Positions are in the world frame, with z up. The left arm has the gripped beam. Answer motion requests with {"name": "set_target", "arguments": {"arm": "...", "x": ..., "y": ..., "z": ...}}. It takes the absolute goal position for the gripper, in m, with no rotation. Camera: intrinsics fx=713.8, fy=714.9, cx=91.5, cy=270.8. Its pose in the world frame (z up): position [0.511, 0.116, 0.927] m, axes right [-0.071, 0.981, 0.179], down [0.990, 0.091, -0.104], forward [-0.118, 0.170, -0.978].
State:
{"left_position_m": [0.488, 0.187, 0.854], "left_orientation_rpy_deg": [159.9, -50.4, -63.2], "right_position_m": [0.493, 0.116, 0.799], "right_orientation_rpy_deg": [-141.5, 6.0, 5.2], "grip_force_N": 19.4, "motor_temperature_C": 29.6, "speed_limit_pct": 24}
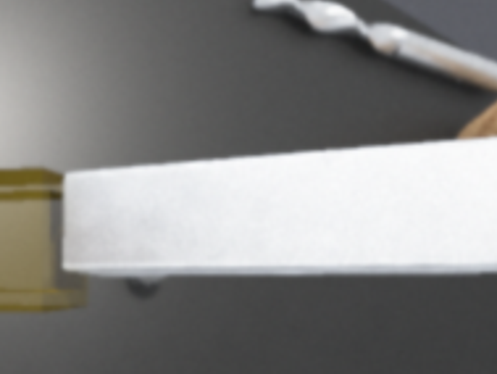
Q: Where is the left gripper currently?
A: [0.488, 0.187, 0.854]
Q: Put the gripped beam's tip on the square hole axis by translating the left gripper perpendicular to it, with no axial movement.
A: {"name": "set_target", "arguments": {"arm": "left", "x": 0.491, "y": 0.187, "z": 0.854}}
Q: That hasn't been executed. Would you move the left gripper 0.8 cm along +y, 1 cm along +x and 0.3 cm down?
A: {"name": "set_target", "arguments": {"arm": "left", "x": 0.498, "y": 0.195, "z": 0.851}}
